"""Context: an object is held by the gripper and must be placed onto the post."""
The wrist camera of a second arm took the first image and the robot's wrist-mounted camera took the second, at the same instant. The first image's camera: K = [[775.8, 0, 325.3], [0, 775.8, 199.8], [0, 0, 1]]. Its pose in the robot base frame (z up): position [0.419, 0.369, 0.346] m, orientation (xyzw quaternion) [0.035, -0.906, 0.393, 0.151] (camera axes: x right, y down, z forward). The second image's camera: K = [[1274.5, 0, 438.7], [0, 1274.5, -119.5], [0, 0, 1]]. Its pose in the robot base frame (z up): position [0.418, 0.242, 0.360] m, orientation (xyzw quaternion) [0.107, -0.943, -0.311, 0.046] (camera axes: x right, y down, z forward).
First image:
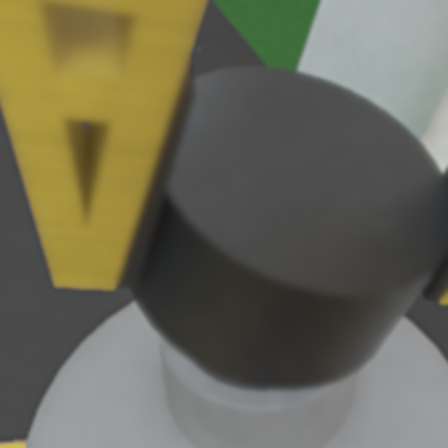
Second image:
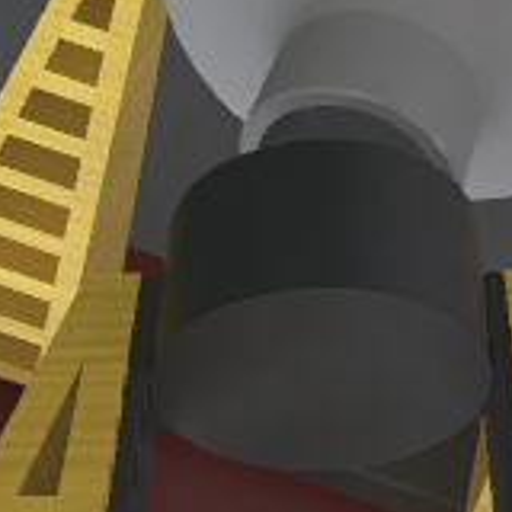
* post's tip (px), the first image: [263, 318]
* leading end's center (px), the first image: [264, 268]
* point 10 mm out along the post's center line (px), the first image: [265, 244]
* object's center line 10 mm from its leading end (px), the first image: [301, 190]
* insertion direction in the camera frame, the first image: [-0.07, 0.73, 0.68]
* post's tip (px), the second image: [347, 176]
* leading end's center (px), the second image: [325, 236]
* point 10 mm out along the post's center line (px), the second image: [312, 272]
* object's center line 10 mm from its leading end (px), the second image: [323, 353]
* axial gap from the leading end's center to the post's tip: 6.6 mm
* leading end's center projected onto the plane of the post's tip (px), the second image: [347, 174]
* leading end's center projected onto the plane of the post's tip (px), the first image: [263, 316]
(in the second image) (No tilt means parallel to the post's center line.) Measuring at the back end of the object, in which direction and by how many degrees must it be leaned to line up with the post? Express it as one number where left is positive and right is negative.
+16°
